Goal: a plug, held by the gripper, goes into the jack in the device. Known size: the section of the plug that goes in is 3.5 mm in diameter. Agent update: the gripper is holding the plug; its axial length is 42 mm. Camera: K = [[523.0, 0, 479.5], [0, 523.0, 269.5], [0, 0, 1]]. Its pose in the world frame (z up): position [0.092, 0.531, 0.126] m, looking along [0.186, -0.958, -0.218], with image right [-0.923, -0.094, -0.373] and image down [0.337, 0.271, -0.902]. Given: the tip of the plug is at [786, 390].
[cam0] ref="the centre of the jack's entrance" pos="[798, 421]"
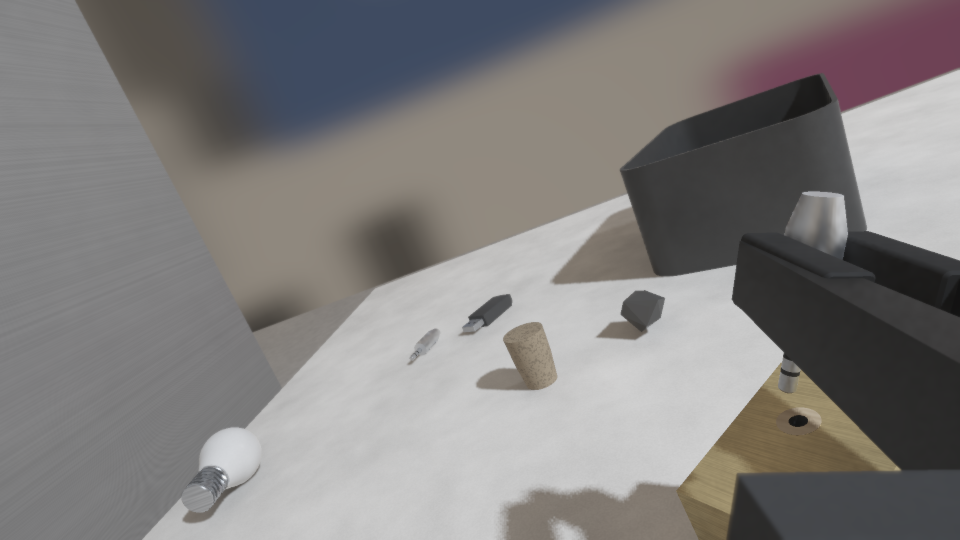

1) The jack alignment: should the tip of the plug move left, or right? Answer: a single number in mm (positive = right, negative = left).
0
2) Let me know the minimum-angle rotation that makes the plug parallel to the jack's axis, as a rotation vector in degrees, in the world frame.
[-1, 25, -1]
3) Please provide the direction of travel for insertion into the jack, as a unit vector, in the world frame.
[-0.07, -0.06, -1.00]
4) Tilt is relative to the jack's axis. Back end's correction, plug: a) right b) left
b
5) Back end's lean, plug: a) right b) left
a
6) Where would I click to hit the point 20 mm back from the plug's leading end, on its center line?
[802, 302]
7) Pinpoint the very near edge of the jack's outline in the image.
[800, 426]
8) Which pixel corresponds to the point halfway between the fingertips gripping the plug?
[800, 268]
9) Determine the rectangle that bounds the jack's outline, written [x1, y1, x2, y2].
[788, 415, 808, 427]
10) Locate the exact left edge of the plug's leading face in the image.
[780, 389]
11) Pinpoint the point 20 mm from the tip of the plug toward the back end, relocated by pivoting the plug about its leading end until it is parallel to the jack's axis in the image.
[757, 311]
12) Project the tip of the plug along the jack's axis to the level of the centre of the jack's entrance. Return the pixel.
[797, 421]
